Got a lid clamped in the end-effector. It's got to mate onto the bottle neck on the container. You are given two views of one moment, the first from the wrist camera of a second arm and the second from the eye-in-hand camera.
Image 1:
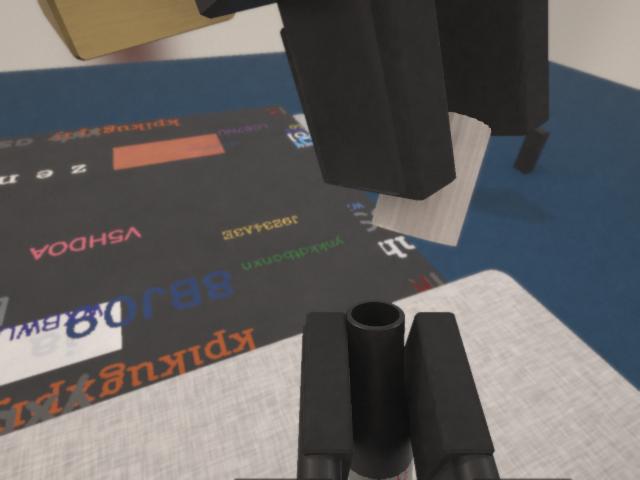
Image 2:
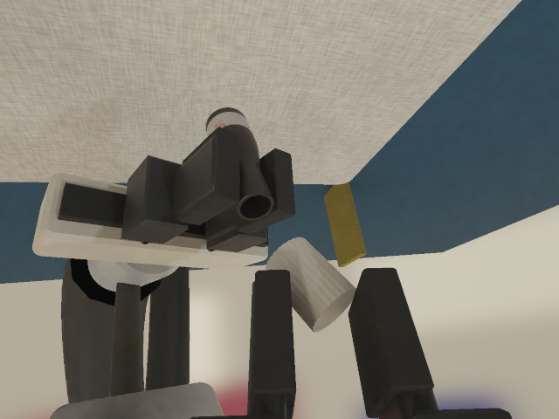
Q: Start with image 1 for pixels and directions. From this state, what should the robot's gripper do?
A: Swing the lid's rear end 15° left and 14° toward the camera, pivoting on its leading end. Move the lid 7.7 mm left and 0.7 mm away from the camera. Then push it straight on.
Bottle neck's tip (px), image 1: (375, 313)
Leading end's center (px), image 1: (412, 234)
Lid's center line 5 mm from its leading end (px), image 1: (419, 210)
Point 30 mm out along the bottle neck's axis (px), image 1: (374, 182)
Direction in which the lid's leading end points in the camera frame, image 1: [-0.25, 0.96, 0.13]
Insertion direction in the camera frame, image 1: [0.05, 0.95, 0.32]
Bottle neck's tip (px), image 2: (255, 207)
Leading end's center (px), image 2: (286, 257)
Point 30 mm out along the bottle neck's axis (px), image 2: (281, 279)
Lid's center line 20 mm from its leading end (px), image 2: (328, 303)
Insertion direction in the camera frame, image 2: [-0.30, -0.69, 0.66]
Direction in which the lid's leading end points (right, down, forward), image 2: [-0.61, -0.58, 0.53]
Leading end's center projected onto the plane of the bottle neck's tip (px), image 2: (269, 215)
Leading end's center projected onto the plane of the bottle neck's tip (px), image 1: (410, 316)
